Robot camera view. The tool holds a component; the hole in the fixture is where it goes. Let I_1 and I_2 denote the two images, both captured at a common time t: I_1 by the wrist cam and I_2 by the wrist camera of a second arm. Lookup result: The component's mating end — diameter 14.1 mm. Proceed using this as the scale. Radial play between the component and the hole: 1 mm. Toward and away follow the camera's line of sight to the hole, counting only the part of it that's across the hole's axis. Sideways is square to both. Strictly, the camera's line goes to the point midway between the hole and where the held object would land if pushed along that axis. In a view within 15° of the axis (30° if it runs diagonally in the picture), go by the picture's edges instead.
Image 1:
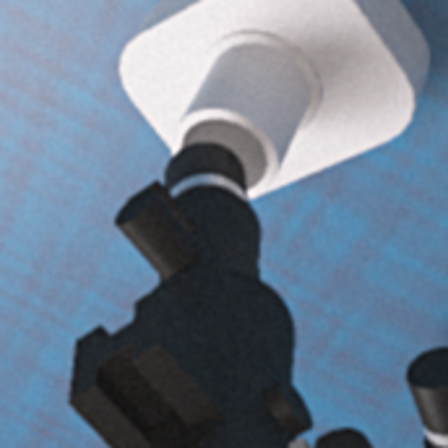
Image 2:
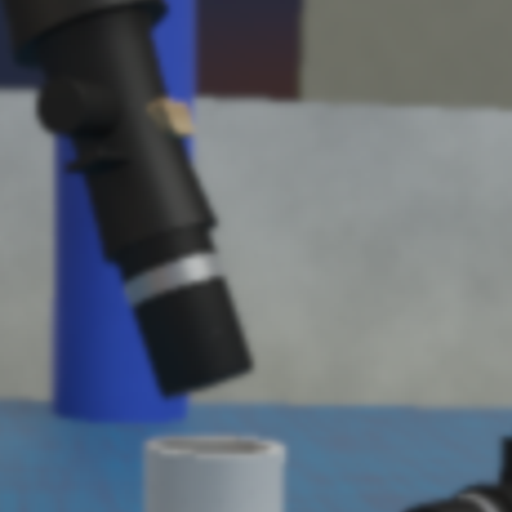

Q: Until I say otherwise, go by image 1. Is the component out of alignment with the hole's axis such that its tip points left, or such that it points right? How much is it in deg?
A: 13 degrees left

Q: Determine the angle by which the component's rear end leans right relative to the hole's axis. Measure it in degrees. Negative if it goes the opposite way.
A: 13

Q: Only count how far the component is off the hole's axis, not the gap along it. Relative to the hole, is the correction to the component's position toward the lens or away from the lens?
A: Away from the lens

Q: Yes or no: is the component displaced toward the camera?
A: Yes

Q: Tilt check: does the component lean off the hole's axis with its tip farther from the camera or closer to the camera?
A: farther

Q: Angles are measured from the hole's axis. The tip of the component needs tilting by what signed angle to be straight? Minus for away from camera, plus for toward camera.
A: +19°
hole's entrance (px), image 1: [224, 156]
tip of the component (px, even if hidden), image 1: [204, 177]
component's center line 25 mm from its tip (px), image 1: [208, 246]
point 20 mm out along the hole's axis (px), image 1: [188, 225]
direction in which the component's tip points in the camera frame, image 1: [0.00, -0.47, 0.88]
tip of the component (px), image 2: [208, 384]
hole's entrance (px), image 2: [214, 445]
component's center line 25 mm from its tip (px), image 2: [152, 216]
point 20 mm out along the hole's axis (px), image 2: [219, 304]
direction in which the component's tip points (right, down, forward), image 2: [0.32, 0.95, 0.02]
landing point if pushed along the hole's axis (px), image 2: [206, 447]
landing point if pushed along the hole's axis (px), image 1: [220, 147]

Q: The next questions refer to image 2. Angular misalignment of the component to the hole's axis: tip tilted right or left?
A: right

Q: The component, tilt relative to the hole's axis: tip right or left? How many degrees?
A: 20 degrees right

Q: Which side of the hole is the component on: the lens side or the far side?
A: the lens side

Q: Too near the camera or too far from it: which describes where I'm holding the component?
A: Too near the camera.
